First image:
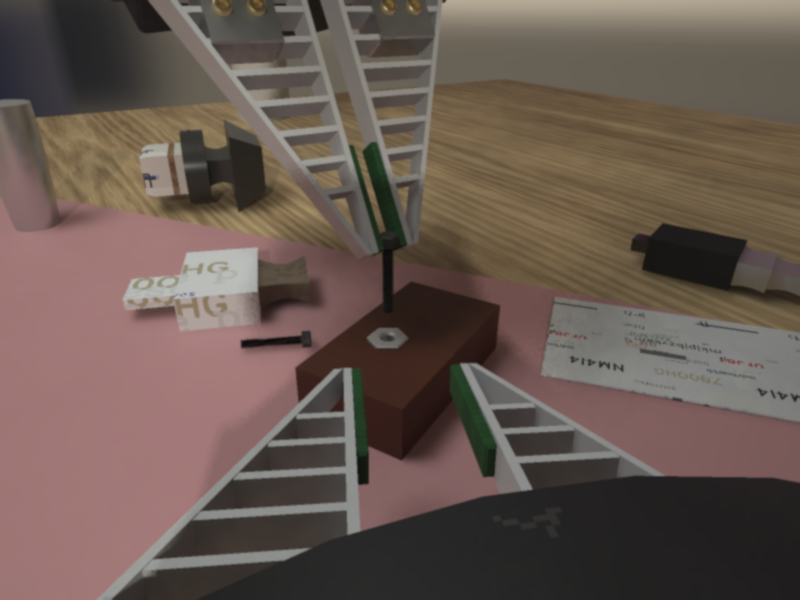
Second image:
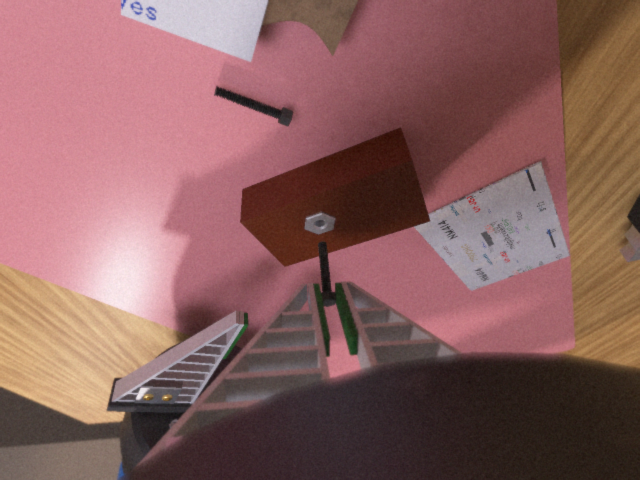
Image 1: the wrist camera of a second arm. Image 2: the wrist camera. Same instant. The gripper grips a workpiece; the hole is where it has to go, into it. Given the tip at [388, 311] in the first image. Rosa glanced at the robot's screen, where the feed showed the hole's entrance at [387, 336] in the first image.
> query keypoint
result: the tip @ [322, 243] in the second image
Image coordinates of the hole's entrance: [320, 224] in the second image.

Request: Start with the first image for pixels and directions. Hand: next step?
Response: It's lined up and straight, so guide it straight in.
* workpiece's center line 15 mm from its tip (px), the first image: [387, 260]
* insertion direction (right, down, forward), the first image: [-0.01, 0.88, 0.47]
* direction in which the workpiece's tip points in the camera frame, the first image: [0.00, 0.88, 0.47]
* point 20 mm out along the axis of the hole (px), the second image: [325, 274]
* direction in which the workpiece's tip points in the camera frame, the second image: [-0.08, -0.80, 0.60]
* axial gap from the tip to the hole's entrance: 8.1 mm
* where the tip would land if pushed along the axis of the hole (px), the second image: [320, 224]
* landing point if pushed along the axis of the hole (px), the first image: [388, 336]
